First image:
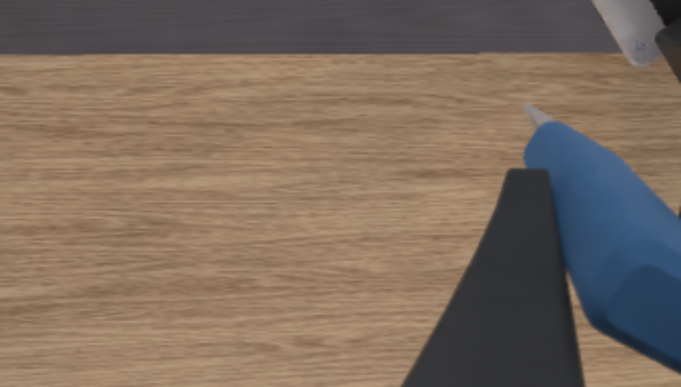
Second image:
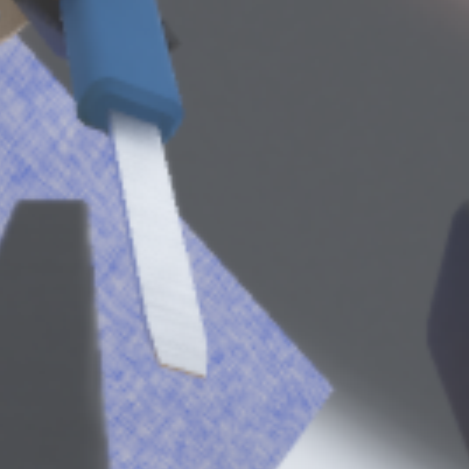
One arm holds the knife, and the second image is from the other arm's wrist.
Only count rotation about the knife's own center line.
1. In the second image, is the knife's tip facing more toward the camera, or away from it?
toward
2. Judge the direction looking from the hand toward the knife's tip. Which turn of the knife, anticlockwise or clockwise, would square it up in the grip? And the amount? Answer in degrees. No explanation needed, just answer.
anticlockwise, 30 degrees
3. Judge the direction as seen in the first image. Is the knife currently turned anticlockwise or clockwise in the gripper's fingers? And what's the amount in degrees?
clockwise, 30 degrees
